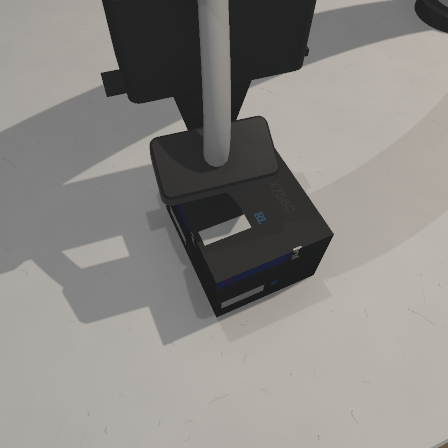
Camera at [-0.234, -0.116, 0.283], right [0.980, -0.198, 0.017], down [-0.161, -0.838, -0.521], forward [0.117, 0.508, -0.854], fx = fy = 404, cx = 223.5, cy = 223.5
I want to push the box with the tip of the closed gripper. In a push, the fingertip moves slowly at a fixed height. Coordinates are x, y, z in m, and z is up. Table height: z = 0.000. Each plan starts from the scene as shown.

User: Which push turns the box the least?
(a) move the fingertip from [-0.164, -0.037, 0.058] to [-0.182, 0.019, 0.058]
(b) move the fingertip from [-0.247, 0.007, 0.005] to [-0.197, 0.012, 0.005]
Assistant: (a)

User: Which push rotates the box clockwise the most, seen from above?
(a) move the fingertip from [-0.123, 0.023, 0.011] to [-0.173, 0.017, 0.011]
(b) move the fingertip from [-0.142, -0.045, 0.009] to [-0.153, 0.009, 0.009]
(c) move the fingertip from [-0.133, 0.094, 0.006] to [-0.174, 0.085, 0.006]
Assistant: (a)
